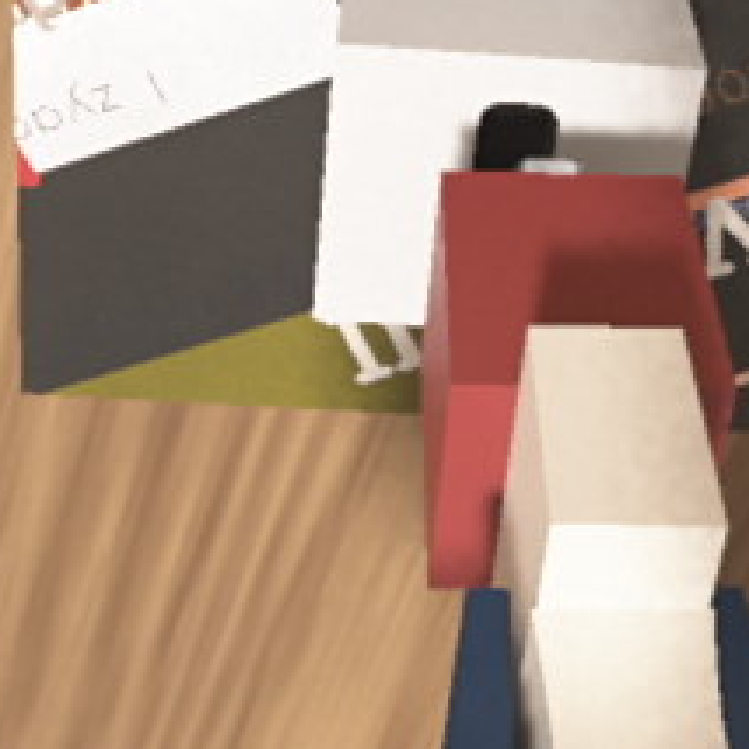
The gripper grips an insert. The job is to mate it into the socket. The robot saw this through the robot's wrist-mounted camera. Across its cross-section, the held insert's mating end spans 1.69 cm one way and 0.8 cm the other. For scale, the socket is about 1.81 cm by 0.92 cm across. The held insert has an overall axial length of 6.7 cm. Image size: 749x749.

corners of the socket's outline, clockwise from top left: x=480, y=99, x=562, y=104, x=543, y=231, x=463, y=227
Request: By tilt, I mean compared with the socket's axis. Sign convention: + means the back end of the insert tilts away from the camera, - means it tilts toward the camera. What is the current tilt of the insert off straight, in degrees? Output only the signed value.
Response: +2
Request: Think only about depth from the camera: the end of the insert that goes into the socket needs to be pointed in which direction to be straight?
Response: Away from the camera
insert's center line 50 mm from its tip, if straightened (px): x=582, y=691
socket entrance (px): x=512, y=166
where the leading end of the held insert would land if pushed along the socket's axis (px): x=537, y=180
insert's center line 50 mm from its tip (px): x=606, y=704
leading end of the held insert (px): x=540, y=215
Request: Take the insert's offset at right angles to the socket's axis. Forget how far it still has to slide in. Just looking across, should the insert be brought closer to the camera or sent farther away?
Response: closer
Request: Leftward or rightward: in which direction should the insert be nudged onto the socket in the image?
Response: Leftward
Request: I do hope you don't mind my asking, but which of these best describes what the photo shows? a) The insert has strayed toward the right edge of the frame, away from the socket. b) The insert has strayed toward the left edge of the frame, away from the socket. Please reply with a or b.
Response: a
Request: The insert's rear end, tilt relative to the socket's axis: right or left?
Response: right
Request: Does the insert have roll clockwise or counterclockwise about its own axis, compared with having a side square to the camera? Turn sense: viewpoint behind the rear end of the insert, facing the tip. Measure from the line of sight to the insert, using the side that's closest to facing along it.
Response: clockwise
